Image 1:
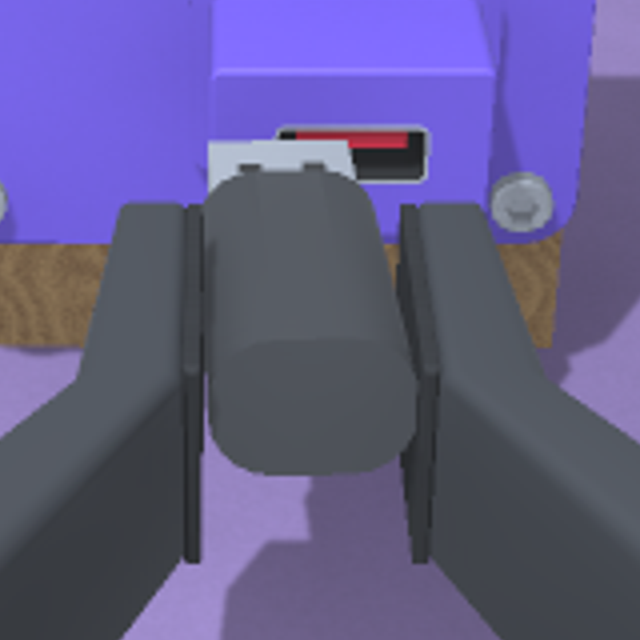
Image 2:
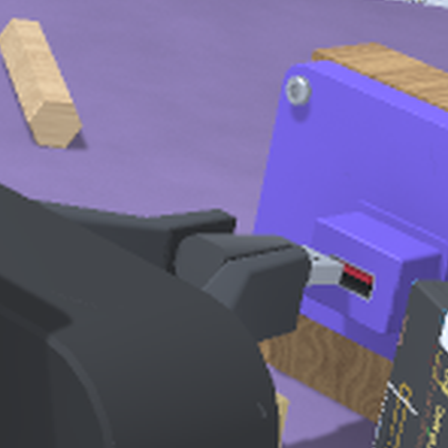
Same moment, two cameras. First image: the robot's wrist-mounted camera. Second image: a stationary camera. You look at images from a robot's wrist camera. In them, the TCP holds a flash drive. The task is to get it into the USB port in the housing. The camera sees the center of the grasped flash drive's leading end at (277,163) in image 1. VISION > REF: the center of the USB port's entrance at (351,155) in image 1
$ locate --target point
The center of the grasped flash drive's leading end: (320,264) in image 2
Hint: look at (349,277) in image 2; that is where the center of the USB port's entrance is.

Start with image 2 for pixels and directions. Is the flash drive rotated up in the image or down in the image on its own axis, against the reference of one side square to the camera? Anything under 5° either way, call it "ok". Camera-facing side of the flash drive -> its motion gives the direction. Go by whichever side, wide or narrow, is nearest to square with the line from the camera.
down
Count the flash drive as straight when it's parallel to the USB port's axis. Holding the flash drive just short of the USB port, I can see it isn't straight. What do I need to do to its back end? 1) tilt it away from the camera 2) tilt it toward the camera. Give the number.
1
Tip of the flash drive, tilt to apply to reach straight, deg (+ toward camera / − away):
6.2°
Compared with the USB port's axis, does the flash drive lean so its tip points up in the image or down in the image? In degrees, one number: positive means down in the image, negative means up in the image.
+6.5
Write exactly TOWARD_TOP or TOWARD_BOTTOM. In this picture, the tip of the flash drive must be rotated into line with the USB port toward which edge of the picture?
TOWARD_TOP
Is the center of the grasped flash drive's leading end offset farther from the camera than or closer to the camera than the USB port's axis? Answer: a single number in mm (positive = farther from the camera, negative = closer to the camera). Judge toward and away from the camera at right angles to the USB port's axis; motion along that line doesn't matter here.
+5.4
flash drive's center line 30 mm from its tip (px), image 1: (303,340)
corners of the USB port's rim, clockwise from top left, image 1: (279,129), (426,129), (423,180), (278,180)
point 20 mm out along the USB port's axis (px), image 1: (367,296)
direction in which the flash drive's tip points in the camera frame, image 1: [-0.04, -0.29, 0.96]
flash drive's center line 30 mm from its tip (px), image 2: (230,265)
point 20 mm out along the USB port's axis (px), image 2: (285,290)
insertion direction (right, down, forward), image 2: [0.72, -0.24, 0.66]
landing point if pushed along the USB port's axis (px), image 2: (327,263)
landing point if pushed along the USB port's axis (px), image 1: (276,149)
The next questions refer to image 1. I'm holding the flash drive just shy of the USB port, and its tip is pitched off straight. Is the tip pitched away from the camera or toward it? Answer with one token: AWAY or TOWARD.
AWAY
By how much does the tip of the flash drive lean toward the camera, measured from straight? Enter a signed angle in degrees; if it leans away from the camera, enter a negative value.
-8.6°
